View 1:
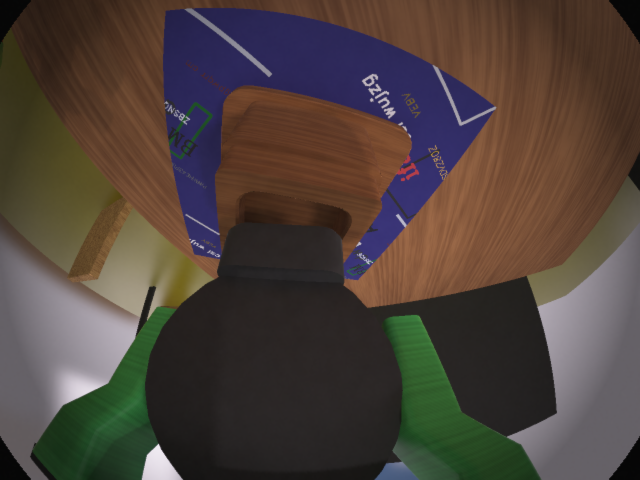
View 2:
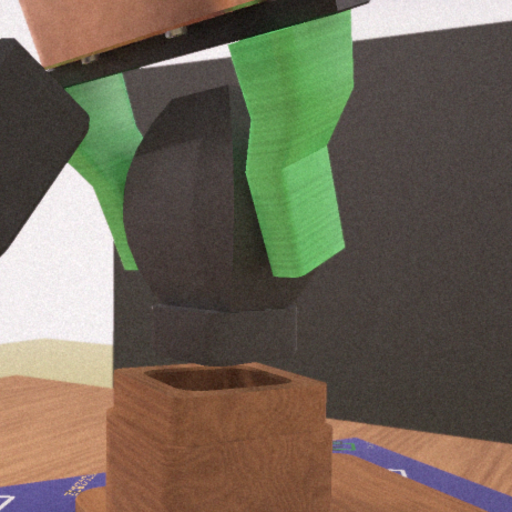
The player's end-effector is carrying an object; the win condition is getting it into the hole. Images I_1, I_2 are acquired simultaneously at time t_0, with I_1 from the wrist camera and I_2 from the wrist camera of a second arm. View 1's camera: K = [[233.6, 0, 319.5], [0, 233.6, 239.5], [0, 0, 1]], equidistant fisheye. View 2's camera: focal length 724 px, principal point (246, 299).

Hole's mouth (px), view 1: (288, 236)
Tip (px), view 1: (285, 256)
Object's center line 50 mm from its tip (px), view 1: (274, 430)
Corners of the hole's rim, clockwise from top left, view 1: (238, 190), (355, 213), (322, 268), (238, 254)
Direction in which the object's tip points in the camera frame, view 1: [0.00, -0.79, 0.61]
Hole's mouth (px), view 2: (216, 376)
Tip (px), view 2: (224, 354)
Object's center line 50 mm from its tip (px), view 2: (223, 172)
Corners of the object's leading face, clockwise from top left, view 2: (148, 353), (232, 343), (301, 355), (215, 368)
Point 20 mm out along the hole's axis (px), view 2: (217, 304)
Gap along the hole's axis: 5.9 mm
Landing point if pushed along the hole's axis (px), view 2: (224, 375)
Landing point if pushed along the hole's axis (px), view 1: (287, 240)

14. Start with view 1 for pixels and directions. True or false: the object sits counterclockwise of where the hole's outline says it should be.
True.

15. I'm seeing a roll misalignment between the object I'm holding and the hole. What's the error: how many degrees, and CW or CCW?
11° CCW

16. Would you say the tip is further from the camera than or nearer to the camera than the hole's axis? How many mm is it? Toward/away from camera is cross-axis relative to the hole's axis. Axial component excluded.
Further, 2.4 mm

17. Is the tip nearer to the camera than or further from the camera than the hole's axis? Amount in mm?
Further, 2.4 mm

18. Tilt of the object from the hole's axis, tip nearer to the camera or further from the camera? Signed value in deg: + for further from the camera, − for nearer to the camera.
1

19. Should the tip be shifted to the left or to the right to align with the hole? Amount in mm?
Right, 0.2 mm

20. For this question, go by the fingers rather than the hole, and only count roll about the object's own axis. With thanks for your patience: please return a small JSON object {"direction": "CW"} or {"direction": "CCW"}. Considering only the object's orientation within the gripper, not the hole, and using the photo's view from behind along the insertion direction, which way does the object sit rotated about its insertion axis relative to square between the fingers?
{"direction": "CW"}
